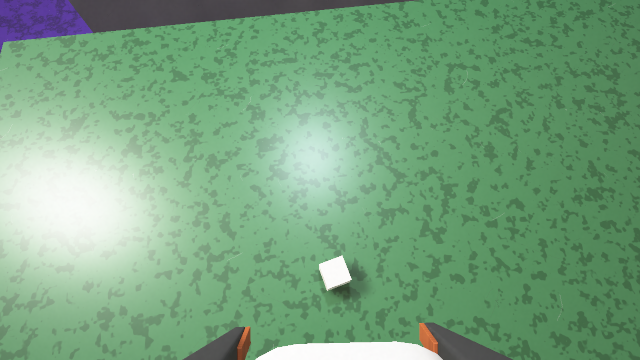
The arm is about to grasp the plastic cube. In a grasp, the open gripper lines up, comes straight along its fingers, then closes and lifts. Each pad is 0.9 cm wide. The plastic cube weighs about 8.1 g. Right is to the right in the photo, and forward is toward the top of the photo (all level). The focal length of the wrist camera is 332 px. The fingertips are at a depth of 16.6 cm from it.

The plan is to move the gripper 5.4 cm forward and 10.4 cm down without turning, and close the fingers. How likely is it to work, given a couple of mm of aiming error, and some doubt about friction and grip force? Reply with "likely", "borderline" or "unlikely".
borderline

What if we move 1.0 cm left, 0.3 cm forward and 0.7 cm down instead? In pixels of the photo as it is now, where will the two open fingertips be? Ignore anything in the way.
(233, 327) and (395, 324)
